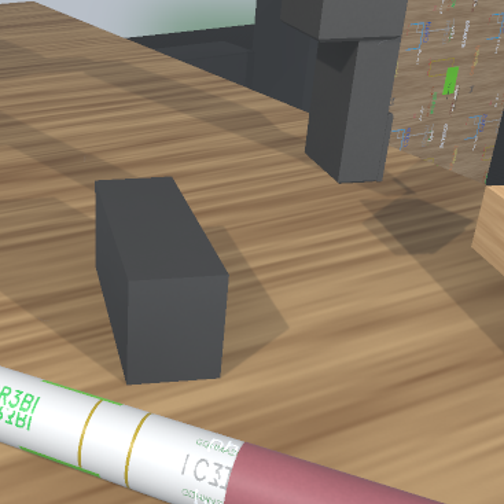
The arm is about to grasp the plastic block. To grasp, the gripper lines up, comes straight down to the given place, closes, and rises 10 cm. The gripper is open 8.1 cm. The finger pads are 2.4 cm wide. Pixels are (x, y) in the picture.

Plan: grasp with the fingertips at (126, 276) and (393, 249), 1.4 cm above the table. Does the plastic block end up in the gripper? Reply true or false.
false
